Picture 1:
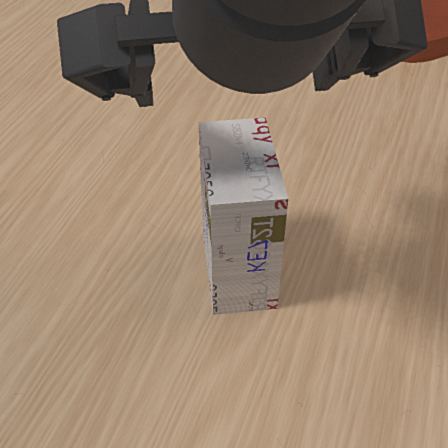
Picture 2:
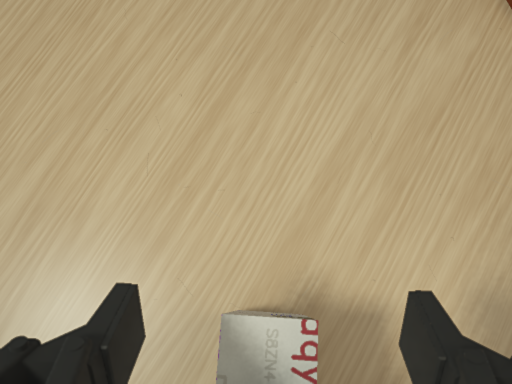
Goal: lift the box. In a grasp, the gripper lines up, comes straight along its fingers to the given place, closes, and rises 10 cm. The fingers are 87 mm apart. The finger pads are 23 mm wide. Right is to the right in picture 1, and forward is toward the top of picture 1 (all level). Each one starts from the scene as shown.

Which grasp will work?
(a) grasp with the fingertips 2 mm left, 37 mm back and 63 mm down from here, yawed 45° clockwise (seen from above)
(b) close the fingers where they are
(a)
